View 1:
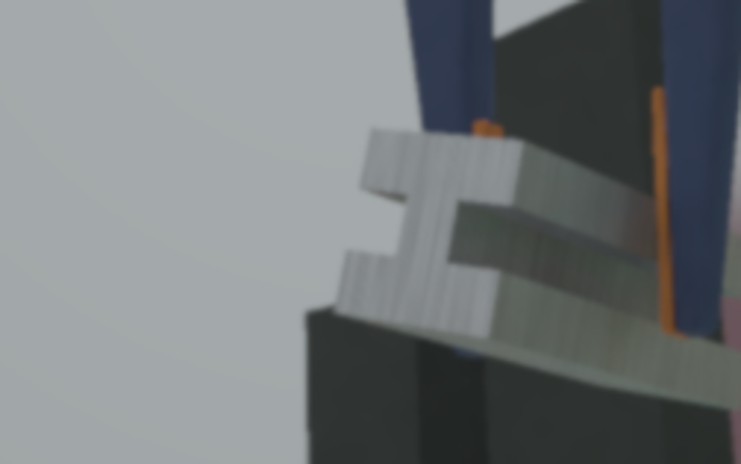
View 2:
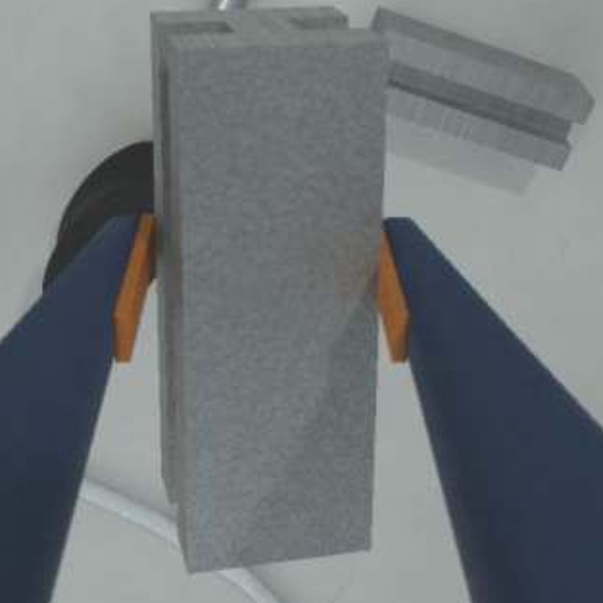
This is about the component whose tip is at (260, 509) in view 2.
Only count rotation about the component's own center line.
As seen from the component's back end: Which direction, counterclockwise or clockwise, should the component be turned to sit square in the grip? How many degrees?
12 deg clockwise

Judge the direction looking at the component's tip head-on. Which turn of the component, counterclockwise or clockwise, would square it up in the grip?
Counterclockwise

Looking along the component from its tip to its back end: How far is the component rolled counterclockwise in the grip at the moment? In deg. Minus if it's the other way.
-12
